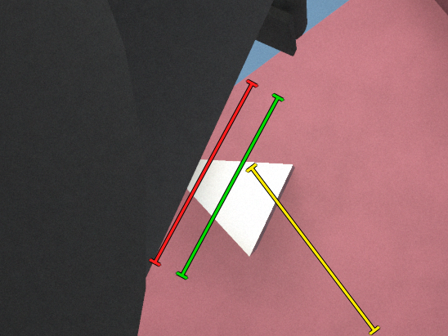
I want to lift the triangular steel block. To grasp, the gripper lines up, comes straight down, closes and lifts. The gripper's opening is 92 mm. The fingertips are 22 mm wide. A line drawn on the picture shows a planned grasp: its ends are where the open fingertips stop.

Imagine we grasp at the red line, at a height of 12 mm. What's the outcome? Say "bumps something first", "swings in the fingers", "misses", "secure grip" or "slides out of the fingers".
secure grip
